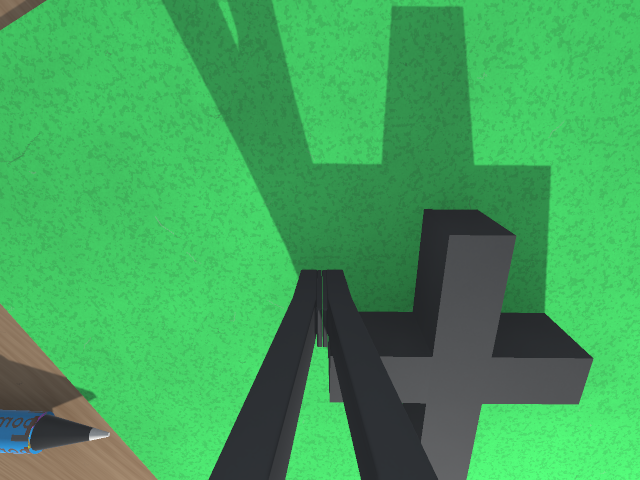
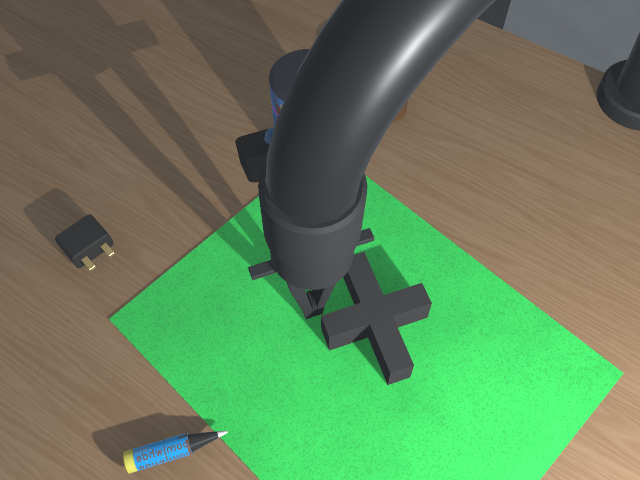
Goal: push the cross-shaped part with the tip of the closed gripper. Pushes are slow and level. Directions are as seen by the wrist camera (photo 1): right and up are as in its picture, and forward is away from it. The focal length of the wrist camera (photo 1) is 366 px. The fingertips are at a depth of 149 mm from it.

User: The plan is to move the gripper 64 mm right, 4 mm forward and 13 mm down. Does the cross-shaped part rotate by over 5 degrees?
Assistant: Yes

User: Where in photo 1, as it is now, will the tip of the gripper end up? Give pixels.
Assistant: (473, 315)

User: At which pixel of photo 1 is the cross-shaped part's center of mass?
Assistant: (444, 354)

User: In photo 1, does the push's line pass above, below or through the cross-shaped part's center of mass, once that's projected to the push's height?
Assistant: Above it
